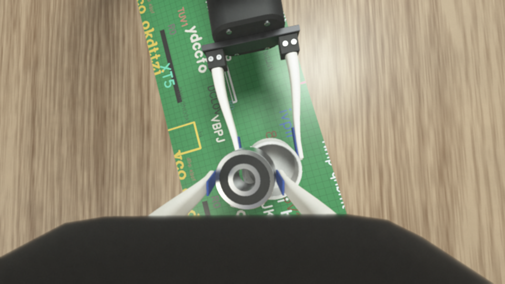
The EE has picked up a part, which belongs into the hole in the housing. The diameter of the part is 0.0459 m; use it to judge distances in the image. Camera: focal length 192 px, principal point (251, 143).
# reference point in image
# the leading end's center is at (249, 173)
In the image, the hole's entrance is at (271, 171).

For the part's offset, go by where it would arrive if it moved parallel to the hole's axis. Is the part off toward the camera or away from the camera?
away from the camera
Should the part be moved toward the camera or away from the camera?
toward the camera
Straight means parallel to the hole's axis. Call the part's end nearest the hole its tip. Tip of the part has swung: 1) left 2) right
2
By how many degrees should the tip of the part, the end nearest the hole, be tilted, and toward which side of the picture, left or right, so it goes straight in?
7° to the left
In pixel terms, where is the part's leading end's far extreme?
(248, 199)
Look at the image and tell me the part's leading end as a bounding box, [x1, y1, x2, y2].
[223, 146, 276, 199]
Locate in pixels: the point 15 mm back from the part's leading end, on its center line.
(245, 178)
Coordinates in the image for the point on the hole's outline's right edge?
(298, 172)
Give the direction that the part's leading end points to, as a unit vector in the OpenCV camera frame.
[0.18, -0.09, 0.98]
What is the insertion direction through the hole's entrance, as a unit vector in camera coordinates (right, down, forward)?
[0.06, -0.13, 0.99]
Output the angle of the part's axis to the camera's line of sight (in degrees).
18
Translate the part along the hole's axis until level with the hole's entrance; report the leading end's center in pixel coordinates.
(249, 171)
